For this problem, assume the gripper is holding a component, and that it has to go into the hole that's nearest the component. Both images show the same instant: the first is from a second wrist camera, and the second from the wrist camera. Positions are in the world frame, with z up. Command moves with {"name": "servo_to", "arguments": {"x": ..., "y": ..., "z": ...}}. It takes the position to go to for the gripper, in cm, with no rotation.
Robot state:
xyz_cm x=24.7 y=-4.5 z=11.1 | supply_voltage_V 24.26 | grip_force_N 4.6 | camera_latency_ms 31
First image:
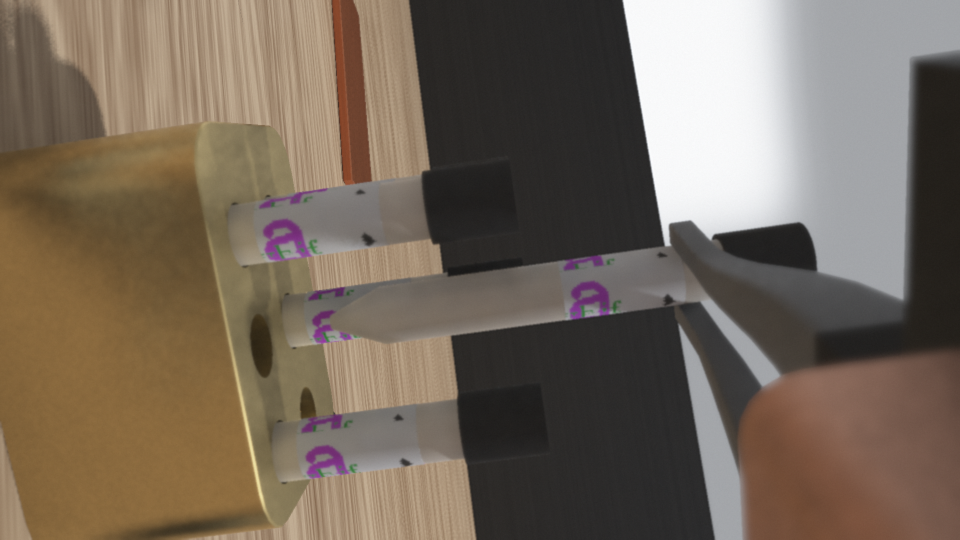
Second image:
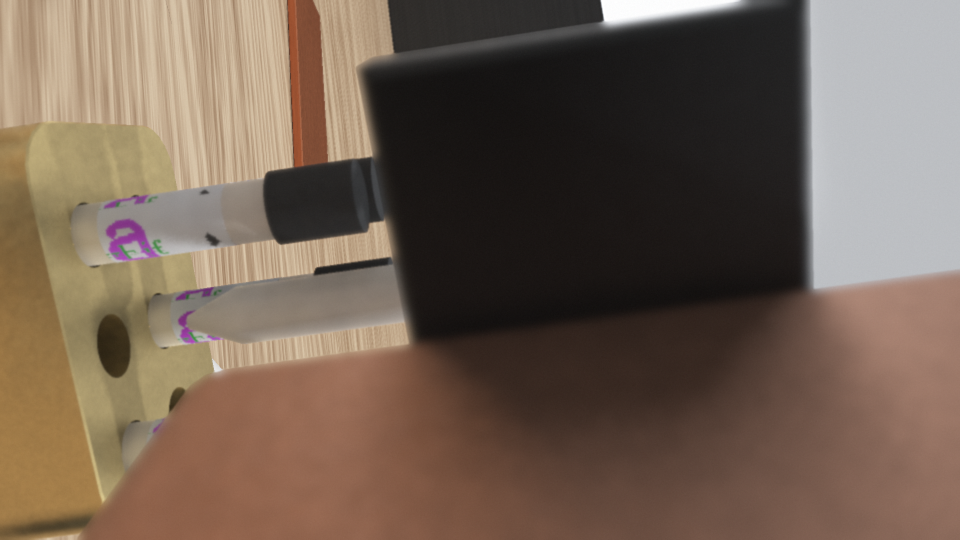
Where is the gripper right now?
x=24.7 y=-4.5 z=11.1

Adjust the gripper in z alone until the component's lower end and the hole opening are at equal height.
{"name": "servo_to", "arguments": {"x": 24.7, "y": -4.5, "z": 10.0}}

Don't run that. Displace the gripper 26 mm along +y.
{"name": "servo_to", "arguments": {"x": 24.7, "y": -1.9, "z": 11.1}}

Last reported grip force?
4.6 N
